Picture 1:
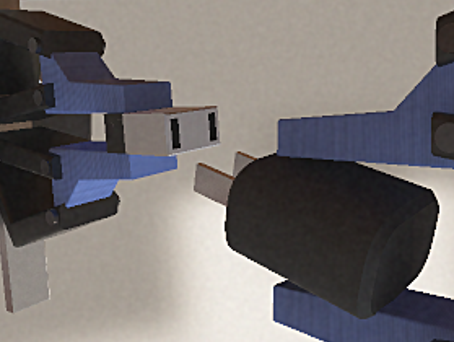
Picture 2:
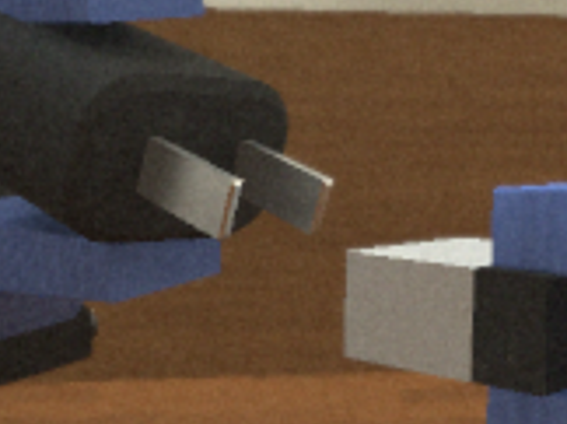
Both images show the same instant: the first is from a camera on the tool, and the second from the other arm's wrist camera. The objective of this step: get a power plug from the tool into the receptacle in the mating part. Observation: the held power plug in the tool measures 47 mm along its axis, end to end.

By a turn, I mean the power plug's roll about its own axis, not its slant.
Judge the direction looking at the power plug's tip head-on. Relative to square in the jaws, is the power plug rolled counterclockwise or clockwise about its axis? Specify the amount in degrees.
clockwise, 9 deg

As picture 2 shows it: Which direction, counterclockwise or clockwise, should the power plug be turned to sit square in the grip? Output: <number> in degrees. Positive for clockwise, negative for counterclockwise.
-9

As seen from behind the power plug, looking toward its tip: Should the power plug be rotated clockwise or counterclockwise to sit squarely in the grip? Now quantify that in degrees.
clockwise, 9 deg
